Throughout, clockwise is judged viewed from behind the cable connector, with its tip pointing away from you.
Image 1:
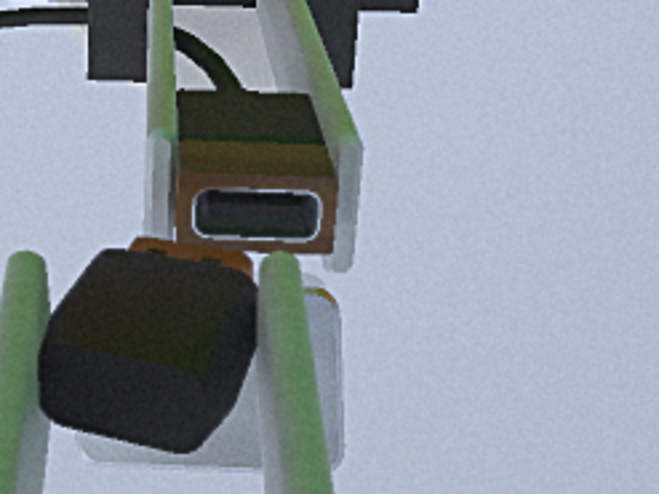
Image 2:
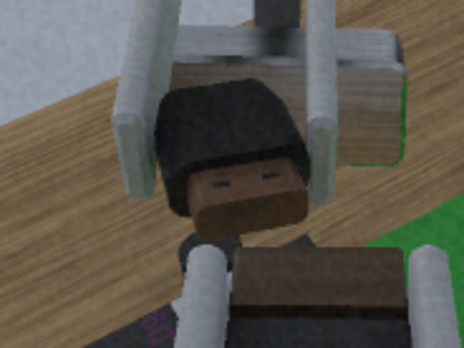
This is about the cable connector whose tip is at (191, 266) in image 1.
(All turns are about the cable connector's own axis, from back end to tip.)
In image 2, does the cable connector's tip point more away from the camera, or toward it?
toward

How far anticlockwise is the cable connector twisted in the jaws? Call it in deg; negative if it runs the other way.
-1
